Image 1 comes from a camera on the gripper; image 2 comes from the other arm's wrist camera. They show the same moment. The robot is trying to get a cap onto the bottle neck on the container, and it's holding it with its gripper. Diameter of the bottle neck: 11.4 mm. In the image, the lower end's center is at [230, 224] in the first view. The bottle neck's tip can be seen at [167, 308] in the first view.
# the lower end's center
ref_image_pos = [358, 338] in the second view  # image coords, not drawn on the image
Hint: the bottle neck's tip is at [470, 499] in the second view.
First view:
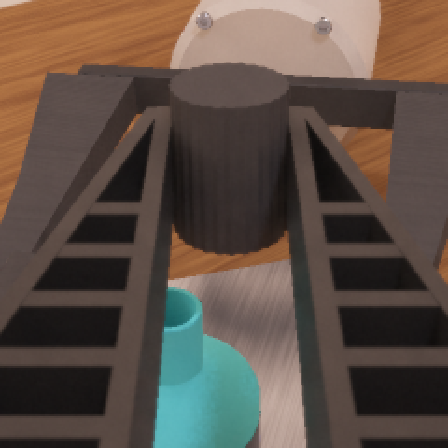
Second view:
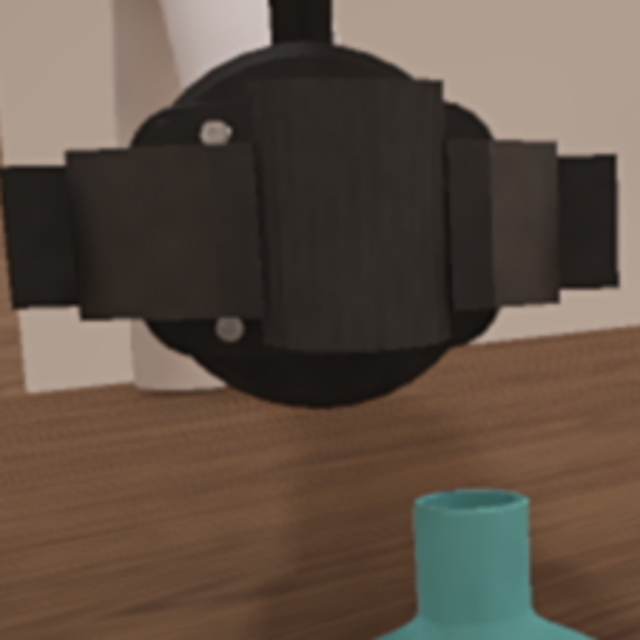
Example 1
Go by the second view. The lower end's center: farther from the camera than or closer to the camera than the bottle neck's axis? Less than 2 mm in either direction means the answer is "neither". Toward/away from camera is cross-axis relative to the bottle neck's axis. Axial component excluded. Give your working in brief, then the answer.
The second view: lower end at [358, 338], bottle neck at [470, 499]
The first view: lower end at [230, 224], bottle neck at [167, 308]
Let g be the gap along the axis, d the offset away from the second view's camera, and s the offset to the right in the second view
s ≈ -10.3 mm
In the second view it looks 16.0 mm out along the axis: 0.98 g + 0.18 d + 0.01 s = 16.0
In the first view it looks 12.3 mm out along the axis: 0.77 g - 0.63 d + 0.1 s = 12.3
Solving: g = 16.6 mm, d = -0.9 mm
=> neither
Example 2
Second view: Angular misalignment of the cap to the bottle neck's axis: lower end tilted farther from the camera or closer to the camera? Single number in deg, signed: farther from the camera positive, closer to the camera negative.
4
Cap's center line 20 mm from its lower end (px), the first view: [229, 107]
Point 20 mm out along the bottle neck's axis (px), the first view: [164, 206]
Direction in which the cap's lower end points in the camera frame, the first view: [0.01, 0.92, 0.39]
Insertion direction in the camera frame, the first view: [0.00, 0.89, 0.45]
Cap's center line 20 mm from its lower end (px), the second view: [349, 122]
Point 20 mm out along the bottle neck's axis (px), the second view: [462, 298]
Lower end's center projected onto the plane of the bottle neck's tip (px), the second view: [367, 506]
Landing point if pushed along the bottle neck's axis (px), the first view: [230, 308]
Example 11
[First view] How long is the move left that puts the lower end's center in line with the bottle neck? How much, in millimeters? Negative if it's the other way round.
10.3
